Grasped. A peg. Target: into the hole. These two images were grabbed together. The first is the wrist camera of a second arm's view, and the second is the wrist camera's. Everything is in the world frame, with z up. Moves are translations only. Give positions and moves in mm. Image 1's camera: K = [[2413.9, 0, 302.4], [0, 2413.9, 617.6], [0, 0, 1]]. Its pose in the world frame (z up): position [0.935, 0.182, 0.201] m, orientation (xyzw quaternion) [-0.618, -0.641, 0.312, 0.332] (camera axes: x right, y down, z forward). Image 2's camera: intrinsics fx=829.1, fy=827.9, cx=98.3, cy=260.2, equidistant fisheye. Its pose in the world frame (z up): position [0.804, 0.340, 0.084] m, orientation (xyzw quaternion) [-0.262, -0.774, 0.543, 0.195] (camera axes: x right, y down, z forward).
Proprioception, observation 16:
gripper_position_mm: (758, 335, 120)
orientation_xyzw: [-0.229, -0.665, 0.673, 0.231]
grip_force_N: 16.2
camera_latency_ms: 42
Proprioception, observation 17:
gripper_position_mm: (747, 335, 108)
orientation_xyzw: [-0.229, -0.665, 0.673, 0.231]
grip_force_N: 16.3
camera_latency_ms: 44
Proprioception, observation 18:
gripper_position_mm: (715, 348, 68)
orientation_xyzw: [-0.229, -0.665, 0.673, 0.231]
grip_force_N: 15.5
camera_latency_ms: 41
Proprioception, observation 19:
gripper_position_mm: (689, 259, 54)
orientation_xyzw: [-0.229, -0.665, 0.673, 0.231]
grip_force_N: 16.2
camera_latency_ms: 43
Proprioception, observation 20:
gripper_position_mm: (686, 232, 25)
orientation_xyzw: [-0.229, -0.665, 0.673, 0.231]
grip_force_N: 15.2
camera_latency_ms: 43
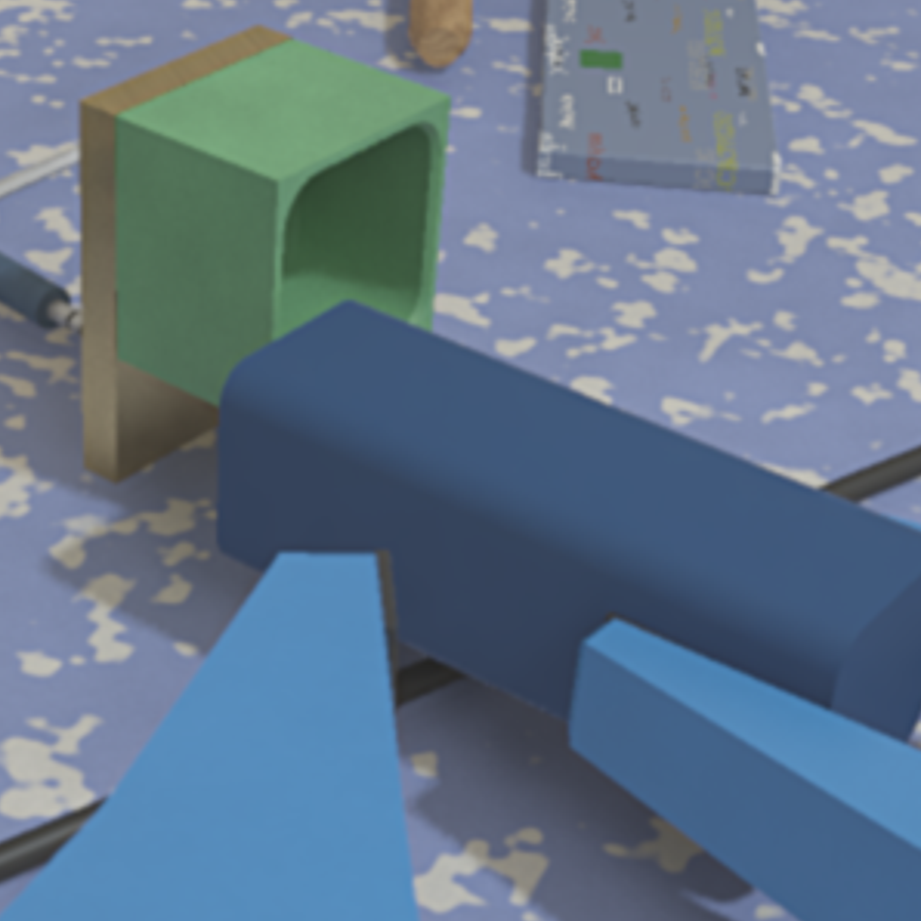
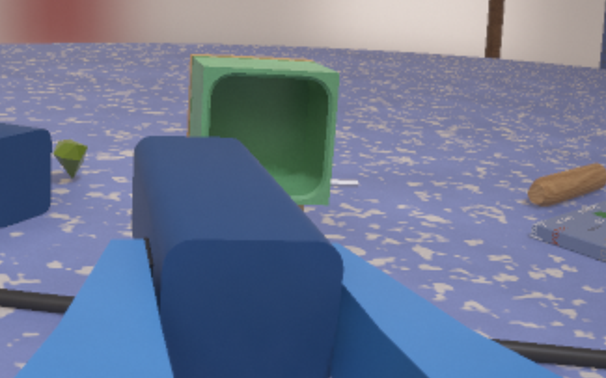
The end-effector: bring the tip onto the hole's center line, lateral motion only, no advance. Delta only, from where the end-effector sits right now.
(-18, 14, 15)
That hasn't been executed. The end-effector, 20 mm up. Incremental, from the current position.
(0, 0, 20)
